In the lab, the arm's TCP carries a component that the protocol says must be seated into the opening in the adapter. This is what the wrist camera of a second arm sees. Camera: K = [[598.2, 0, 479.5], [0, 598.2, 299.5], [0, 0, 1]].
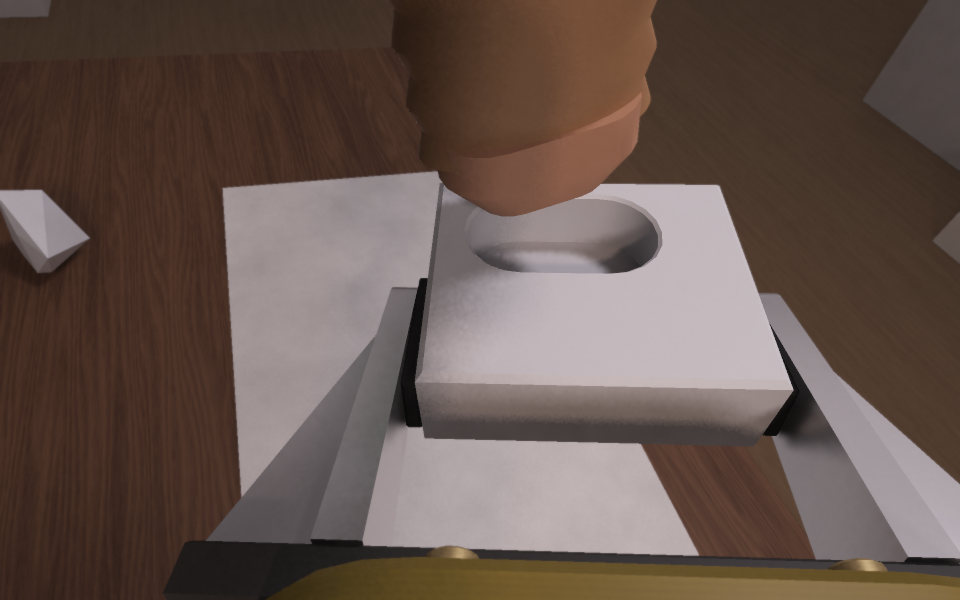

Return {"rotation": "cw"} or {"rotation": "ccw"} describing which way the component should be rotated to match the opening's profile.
{"rotation": "cw"}
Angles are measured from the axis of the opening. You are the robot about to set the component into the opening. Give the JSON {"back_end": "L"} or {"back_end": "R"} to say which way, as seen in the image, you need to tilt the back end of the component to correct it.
{"back_end": "R"}
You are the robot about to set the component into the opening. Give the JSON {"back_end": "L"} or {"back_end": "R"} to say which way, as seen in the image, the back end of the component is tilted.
{"back_end": "L"}
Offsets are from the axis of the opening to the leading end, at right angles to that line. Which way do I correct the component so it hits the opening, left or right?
right
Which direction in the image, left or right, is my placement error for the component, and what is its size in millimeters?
Left, 4 mm
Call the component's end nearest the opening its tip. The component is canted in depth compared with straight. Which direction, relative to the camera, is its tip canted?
Away from the camera
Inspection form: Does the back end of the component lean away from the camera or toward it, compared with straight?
The back end leans 3° toward the camera.
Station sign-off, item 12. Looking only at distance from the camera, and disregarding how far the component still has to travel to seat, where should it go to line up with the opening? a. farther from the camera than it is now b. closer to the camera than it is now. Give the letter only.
b
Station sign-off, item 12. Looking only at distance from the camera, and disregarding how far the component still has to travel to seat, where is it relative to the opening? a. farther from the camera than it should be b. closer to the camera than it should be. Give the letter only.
a
